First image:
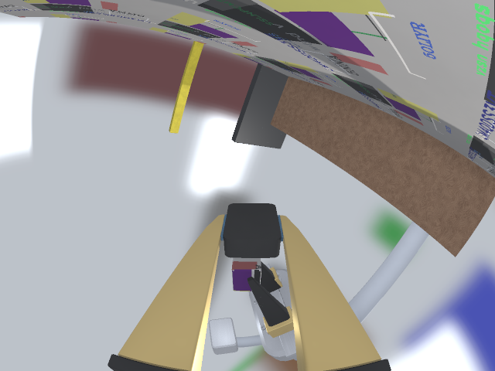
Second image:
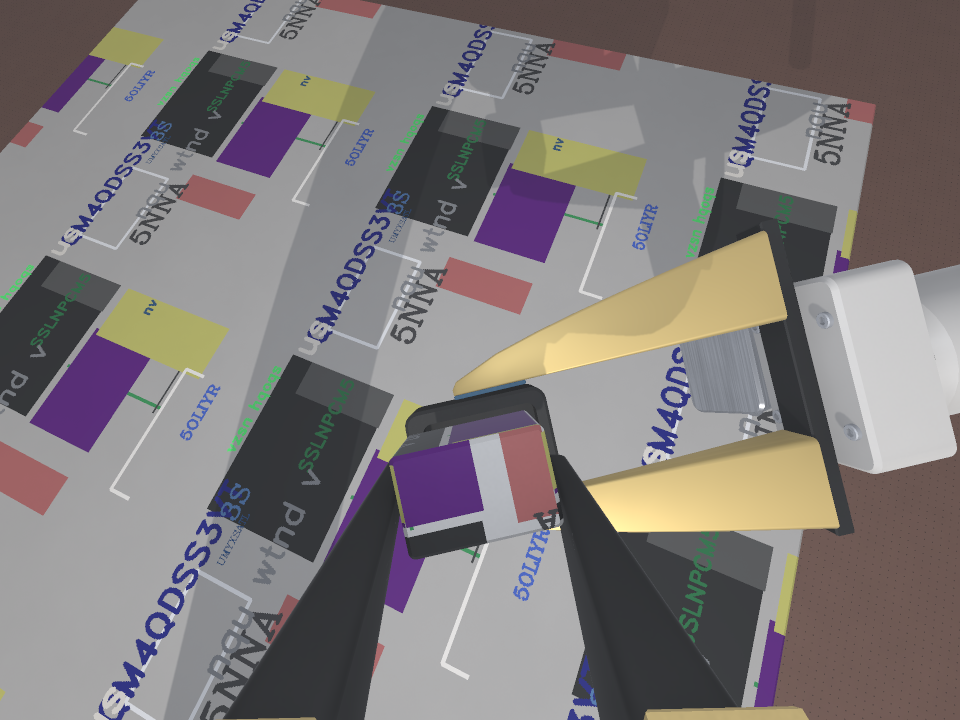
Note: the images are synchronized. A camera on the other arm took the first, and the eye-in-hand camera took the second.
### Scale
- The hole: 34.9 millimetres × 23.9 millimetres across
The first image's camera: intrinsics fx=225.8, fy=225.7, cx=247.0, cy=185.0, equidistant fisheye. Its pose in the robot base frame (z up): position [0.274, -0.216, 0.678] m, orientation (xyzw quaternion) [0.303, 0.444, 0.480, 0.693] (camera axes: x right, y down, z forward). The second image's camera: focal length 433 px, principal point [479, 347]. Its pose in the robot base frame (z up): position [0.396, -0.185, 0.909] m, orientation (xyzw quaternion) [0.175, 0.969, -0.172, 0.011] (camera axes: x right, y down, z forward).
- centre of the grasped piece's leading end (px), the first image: [246, 255]
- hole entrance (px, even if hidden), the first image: [250, 238]
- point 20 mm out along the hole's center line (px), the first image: [249, 259]
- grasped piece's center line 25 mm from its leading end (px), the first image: [246, 277]
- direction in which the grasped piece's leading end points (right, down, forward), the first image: [0.00, -0.91, -0.41]
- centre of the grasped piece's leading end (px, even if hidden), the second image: [475, 462]
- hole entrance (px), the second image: [486, 452]
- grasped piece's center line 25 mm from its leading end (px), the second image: [476, 493]
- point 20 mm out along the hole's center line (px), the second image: [489, 469]
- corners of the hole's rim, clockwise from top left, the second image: [421, 426], [534, 401], [551, 478], [438, 504]
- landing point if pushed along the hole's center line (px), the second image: [474, 447]
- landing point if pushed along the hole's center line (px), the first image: [246, 235]

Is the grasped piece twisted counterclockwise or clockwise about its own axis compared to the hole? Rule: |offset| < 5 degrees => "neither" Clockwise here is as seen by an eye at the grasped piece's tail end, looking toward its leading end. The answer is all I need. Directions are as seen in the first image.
neither

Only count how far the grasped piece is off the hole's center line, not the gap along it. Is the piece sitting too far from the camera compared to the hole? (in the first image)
Yes

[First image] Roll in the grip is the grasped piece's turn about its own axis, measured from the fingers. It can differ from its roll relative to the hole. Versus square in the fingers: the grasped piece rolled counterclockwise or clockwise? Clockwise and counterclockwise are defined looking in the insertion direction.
counterclockwise

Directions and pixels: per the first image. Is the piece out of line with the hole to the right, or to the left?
left

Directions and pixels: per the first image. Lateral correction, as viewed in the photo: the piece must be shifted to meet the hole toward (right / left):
Right
